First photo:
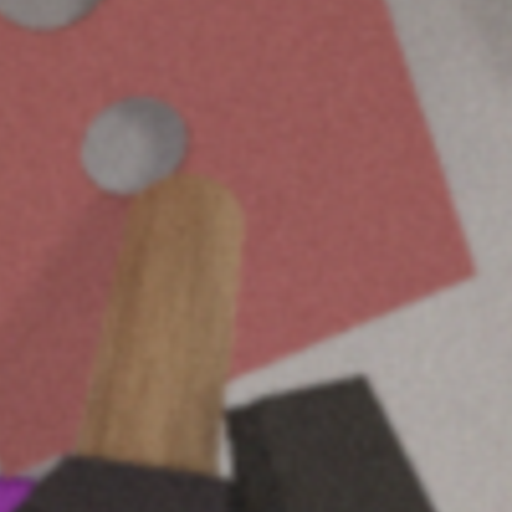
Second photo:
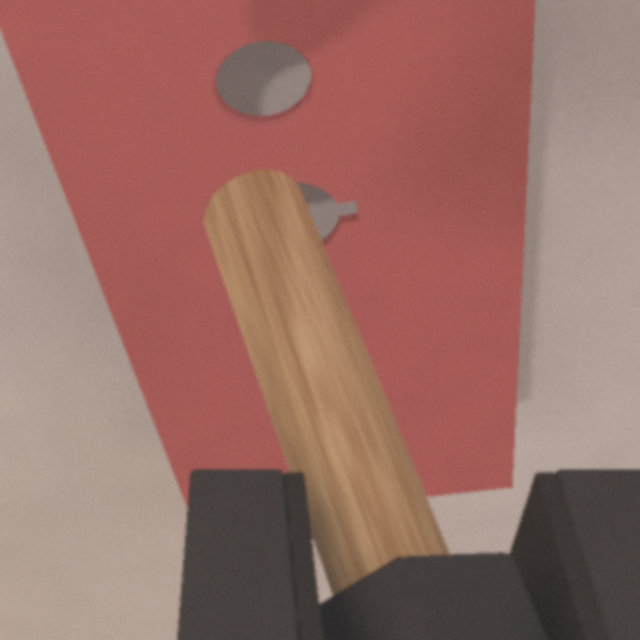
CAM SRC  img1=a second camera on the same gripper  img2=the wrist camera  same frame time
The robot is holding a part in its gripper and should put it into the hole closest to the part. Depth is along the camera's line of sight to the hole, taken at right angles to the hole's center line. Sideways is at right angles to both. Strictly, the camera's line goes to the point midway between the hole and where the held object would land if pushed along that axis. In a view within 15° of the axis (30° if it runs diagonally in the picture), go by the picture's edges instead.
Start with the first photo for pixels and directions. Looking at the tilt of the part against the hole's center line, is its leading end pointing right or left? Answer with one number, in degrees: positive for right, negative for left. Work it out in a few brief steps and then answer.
Leading end at (183, 226)
30 mm back along its center line: (156, 392)
If it were straight, that would be at (242, 375)
The difference has a component of 85.9 px left
At about 12.31 px/mm, that's 85.9 / 12.31 = 7.0 mm
Its back end leans asin(7.0 / 30) = 13° that way, so its leading end points right
=> 13
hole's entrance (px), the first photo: (135, 149)
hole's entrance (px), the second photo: (263, 85)
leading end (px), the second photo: (253, 210)
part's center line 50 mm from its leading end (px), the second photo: (394, 584)
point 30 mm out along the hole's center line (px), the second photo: (272, 266)
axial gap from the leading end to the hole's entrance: 21.6 mm
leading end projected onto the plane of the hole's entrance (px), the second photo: (248, 83)
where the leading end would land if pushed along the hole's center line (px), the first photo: (152, 145)
